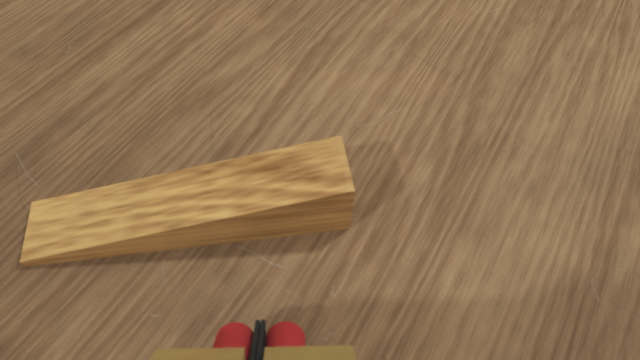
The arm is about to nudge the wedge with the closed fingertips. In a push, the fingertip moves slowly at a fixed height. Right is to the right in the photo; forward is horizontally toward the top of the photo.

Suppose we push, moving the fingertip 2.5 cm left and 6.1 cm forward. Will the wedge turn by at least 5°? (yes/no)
yes

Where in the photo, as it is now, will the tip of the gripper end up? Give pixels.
[199, 172]

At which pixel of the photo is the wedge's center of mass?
[229, 201]

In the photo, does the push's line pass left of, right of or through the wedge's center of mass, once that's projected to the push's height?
Left of it
